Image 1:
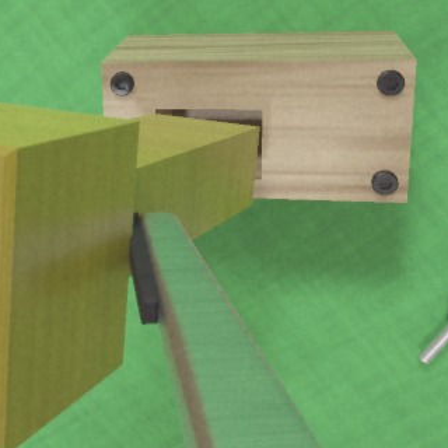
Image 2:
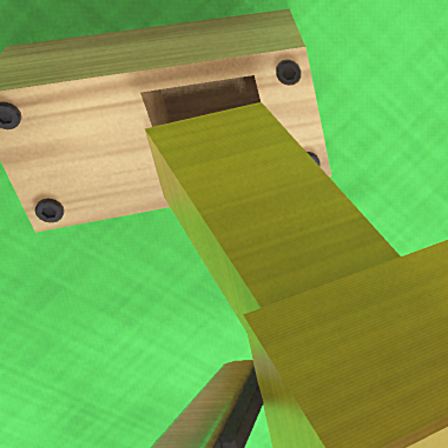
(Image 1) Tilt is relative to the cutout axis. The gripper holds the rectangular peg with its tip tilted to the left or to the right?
The tip is tilted to the right.
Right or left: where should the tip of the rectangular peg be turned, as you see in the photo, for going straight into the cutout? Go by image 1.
left
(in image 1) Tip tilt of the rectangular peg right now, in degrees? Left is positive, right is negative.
-18°
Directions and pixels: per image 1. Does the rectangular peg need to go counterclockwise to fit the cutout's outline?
Yes
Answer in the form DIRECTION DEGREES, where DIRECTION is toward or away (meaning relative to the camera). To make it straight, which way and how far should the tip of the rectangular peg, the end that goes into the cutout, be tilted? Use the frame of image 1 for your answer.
toward 5
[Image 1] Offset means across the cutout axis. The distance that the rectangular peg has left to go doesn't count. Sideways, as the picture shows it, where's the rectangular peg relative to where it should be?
Too far left
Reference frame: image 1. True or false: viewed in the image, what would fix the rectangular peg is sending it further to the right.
True
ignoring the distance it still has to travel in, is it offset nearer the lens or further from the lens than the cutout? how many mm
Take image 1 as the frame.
nearer the lens, 1.5 mm
